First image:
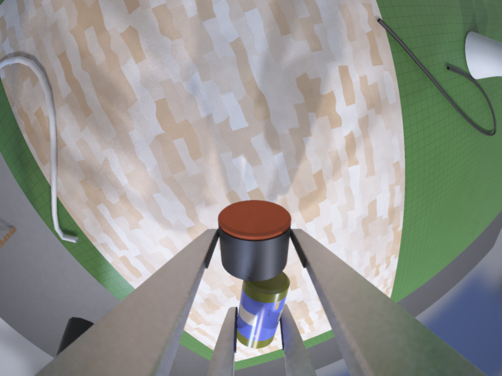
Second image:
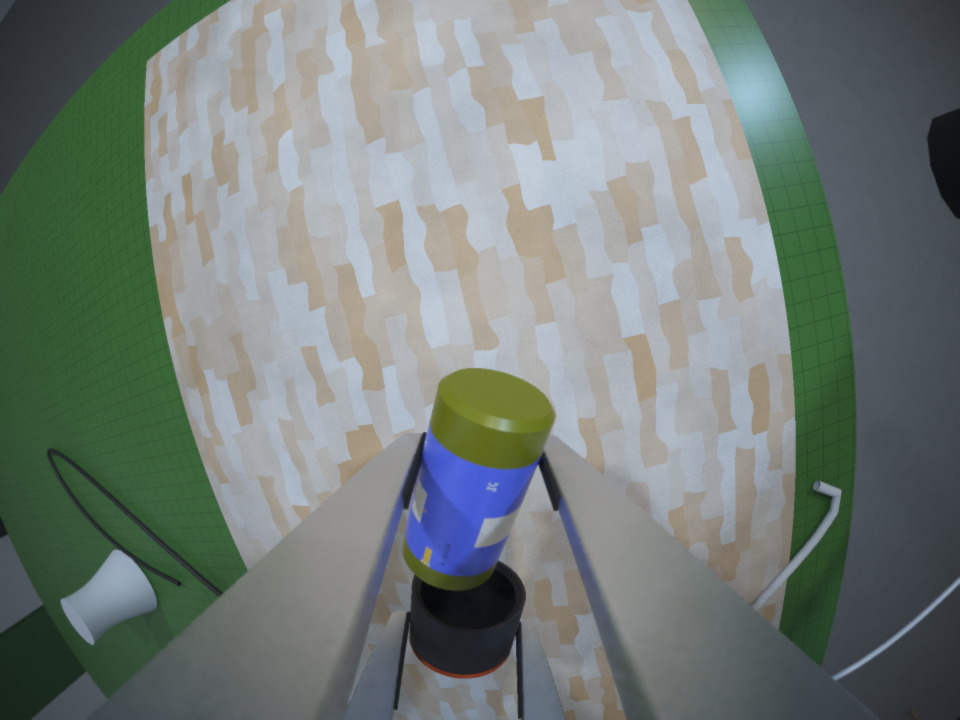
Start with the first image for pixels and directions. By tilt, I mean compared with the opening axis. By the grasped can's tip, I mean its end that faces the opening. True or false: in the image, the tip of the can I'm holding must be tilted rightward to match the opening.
False

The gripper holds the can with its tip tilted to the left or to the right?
The tip is tilted to the right.

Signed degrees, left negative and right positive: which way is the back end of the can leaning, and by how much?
-7°

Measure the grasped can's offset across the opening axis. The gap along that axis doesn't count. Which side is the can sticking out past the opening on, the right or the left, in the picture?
right

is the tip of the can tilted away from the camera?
yes

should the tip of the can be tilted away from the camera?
no

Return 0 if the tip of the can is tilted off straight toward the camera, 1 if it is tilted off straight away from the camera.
1
